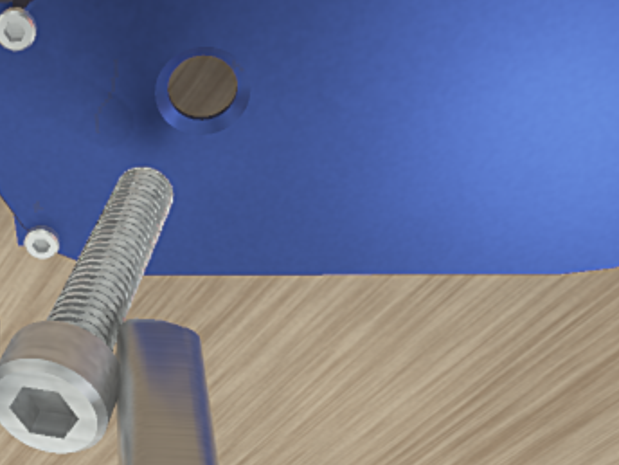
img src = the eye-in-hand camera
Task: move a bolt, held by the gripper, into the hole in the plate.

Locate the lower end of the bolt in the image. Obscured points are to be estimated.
[145, 191]

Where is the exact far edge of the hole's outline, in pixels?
[200, 124]

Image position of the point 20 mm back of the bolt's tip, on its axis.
[90, 310]

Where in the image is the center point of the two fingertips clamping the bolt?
[58, 338]

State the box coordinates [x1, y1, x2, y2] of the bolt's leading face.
[117, 165, 173, 216]

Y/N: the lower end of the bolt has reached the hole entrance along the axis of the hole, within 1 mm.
No

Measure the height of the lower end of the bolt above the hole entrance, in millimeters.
7.7

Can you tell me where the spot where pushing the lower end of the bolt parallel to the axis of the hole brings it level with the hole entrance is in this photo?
[148, 154]

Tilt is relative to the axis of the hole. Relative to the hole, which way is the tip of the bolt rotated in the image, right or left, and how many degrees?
Right, 11 degrees

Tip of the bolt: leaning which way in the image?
Right

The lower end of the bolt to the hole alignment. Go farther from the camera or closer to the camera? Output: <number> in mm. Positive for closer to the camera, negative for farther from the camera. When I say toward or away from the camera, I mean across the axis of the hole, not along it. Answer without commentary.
7.2

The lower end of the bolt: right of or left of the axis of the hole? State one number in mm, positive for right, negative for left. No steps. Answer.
-5.3

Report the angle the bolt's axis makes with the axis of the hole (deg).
11
